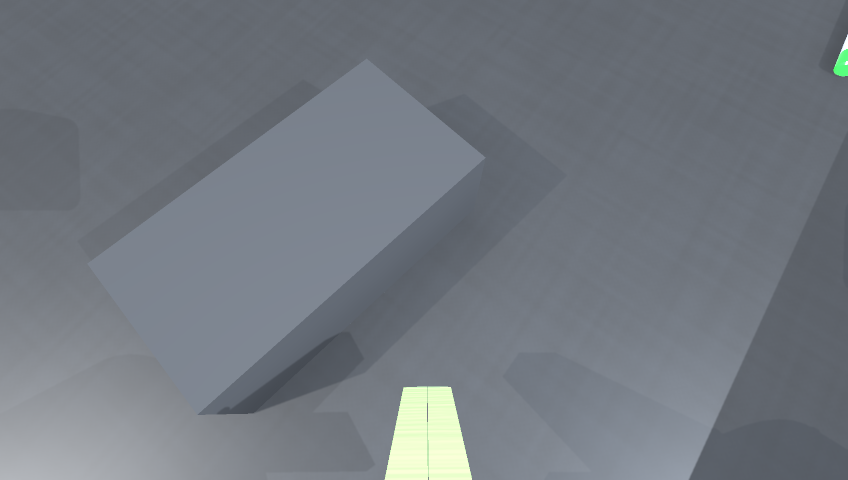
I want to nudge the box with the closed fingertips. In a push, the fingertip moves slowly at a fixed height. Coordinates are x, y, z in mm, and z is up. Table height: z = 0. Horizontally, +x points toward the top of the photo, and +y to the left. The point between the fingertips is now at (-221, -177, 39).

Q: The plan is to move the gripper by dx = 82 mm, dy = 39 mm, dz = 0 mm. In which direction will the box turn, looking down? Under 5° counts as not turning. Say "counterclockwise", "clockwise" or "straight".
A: counterclockwise

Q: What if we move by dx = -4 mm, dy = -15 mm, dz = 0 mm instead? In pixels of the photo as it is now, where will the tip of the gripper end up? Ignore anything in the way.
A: (476, 411)

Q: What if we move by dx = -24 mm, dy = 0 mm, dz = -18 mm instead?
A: (427, 477)

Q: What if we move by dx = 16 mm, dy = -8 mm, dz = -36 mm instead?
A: (446, 354)

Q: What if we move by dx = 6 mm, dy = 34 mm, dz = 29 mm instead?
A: (285, 366)

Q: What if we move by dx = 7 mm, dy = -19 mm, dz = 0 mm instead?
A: (490, 371)
